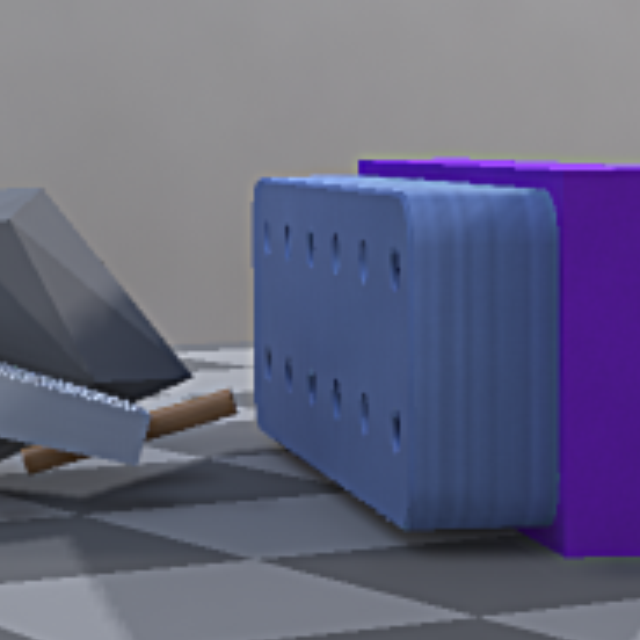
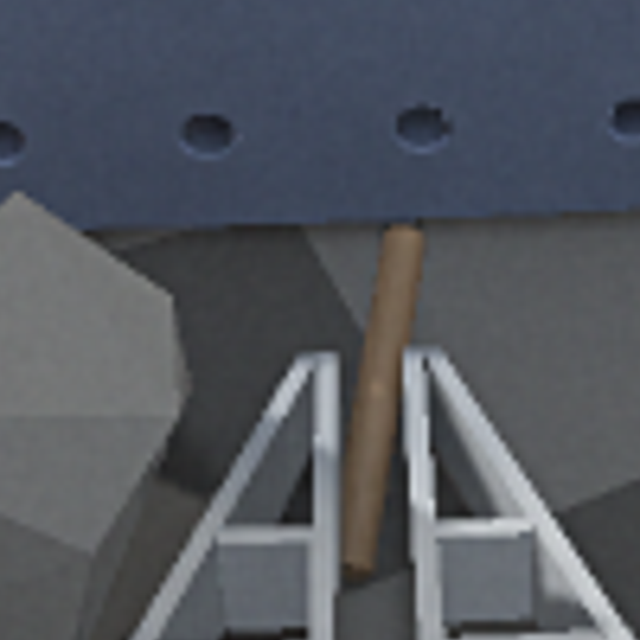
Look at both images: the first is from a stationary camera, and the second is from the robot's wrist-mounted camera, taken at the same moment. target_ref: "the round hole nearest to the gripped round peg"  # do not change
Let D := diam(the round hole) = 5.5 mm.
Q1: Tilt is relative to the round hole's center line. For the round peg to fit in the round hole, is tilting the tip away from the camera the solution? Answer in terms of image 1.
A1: Yes
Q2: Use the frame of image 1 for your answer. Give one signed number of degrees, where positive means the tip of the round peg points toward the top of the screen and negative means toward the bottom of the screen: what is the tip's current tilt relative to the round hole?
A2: 15
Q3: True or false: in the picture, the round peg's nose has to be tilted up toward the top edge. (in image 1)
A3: False
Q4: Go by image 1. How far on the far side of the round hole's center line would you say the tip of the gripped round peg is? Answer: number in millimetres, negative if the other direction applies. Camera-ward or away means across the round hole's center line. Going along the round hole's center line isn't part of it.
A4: +2
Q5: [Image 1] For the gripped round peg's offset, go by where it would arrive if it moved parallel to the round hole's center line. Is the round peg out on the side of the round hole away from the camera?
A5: Yes
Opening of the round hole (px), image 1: (336, 399)
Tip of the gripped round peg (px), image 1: (233, 401)
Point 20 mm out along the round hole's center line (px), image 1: (209, 402)
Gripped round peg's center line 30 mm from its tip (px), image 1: (51, 454)
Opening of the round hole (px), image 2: (422, 129)
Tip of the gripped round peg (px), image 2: (405, 238)
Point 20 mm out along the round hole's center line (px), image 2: (431, 266)
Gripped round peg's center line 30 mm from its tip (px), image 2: (355, 527)
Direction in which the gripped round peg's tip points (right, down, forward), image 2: [0.13, -0.79, 0.60]
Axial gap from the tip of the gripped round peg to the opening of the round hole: 16 mm
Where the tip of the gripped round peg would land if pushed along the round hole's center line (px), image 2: (399, 131)
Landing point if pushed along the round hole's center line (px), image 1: (333, 399)
